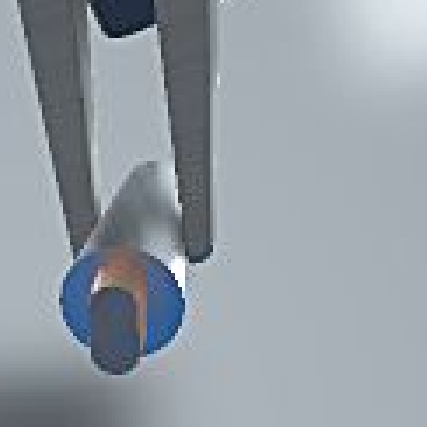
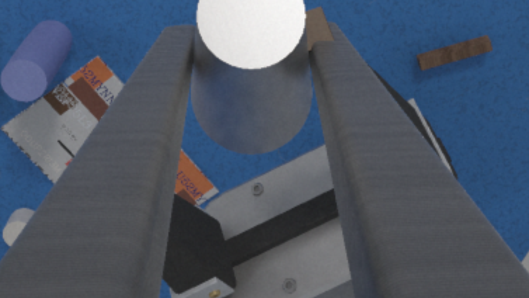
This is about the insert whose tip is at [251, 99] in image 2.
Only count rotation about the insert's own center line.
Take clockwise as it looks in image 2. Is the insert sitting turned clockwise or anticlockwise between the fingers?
anticlockwise

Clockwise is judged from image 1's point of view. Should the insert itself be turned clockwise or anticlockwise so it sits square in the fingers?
anticlockwise
